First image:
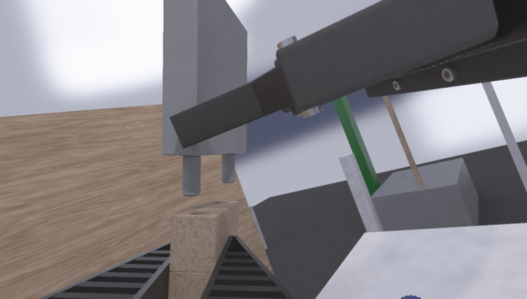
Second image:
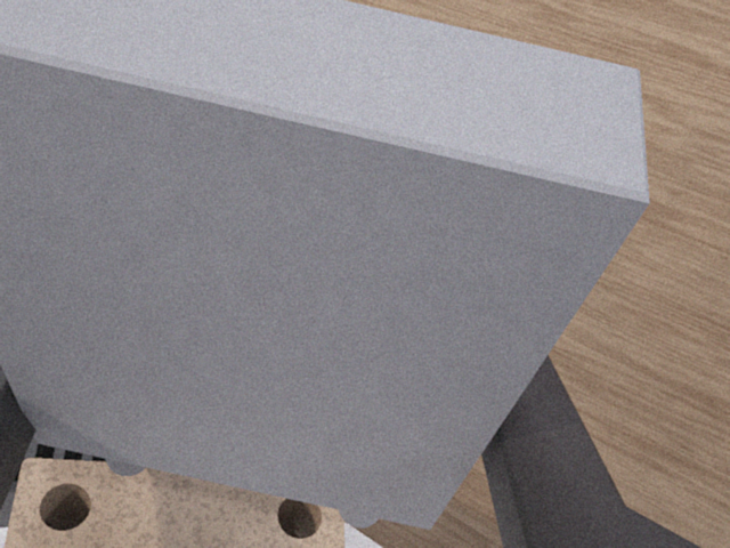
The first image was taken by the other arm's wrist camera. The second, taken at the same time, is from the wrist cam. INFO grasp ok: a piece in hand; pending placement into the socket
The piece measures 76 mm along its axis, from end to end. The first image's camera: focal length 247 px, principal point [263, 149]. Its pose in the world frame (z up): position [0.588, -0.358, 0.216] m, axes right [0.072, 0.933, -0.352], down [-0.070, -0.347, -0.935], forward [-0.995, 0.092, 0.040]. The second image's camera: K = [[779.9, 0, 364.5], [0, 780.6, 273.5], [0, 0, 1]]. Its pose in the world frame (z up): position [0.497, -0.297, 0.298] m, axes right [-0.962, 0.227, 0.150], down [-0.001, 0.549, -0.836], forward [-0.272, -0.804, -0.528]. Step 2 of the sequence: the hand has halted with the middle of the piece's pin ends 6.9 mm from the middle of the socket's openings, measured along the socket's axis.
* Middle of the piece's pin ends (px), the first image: [212, 187]
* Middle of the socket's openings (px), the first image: [213, 206]
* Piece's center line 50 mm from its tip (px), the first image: [213, 67]
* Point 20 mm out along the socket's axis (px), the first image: [214, 155]
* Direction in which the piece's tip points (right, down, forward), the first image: [-0.01, 1.00, 0.01]
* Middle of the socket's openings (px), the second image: [186, 511]
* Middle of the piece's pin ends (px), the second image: [244, 482]
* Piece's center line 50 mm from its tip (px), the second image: [258, 276]
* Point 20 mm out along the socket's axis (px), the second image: [200, 456]
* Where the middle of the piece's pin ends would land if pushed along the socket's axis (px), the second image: [238, 499]
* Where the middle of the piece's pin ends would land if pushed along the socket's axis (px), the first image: [212, 204]

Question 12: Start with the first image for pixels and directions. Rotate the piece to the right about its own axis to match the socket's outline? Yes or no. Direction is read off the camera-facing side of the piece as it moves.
Yes

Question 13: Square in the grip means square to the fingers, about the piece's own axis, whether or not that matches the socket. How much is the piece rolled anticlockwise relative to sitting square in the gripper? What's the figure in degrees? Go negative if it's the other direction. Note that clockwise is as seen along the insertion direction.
-12.4

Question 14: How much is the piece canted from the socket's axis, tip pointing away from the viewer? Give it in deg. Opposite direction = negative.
6.5

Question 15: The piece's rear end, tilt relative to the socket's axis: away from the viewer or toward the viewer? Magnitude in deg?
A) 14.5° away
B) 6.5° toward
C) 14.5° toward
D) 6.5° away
B

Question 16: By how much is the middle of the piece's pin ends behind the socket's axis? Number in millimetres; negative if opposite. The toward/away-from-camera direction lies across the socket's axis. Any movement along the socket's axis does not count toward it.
7.6

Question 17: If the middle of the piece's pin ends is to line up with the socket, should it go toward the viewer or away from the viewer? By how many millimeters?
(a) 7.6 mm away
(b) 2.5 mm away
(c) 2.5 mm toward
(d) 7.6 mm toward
d

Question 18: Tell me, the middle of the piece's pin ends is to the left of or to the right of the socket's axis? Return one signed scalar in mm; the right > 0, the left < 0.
-0.4

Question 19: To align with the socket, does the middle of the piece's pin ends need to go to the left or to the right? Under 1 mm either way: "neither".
neither

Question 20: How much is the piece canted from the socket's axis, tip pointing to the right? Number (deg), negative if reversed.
1.2

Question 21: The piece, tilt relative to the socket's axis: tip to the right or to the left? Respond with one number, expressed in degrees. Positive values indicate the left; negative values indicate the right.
-1.2

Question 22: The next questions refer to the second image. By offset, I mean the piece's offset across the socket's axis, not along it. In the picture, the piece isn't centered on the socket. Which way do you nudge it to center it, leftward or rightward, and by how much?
Leftward, 6.6 mm
